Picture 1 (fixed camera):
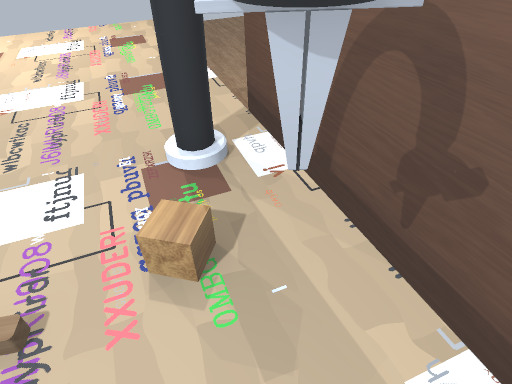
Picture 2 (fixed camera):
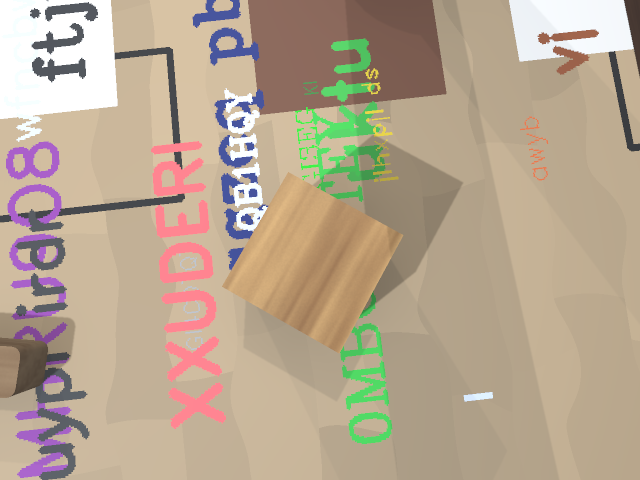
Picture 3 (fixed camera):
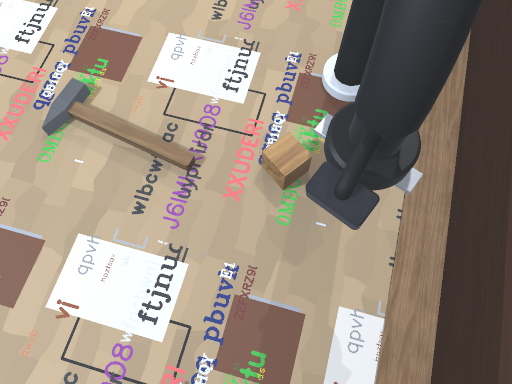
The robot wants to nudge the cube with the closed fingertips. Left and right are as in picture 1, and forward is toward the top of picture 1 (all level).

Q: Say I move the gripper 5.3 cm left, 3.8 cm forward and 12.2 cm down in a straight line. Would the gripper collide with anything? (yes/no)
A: no
